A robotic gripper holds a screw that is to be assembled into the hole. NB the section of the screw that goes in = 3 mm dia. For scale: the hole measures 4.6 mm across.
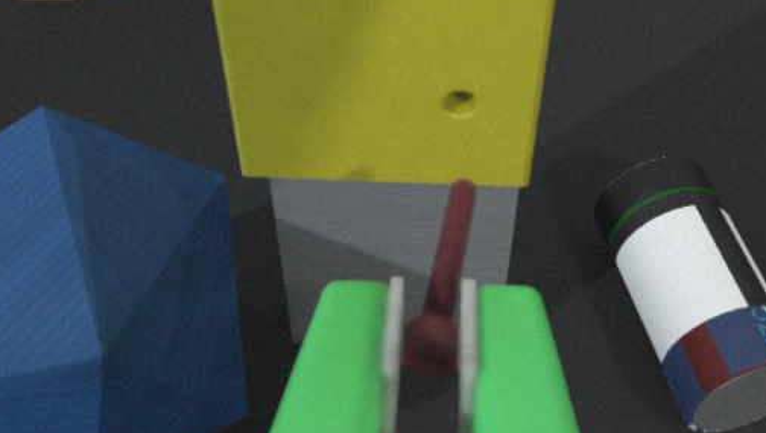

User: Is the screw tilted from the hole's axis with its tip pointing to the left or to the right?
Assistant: Right

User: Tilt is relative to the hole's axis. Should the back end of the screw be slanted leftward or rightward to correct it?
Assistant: It should be slanted rightward.

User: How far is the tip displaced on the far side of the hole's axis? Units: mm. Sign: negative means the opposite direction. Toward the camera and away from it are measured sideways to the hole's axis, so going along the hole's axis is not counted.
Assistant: -6

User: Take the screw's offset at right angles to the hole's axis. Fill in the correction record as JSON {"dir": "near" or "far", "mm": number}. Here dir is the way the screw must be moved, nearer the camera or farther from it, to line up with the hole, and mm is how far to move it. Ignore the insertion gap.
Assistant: {"dir": "far", "mm": 6}

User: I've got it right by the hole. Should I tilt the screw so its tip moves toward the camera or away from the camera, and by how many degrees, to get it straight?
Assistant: Tip toward the camera, 15°

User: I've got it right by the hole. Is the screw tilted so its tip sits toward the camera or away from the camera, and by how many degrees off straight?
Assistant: Tip away from the camera, 15°

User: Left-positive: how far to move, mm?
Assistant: 1 mm

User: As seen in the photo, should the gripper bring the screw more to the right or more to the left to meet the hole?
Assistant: It should bring it more to the left.
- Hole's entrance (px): x=460, y=104
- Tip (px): x=464, y=188
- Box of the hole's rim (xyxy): [442, 92, 477, 116]
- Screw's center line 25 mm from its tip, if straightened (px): x=459, y=396
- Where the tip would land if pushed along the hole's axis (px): x=466, y=71
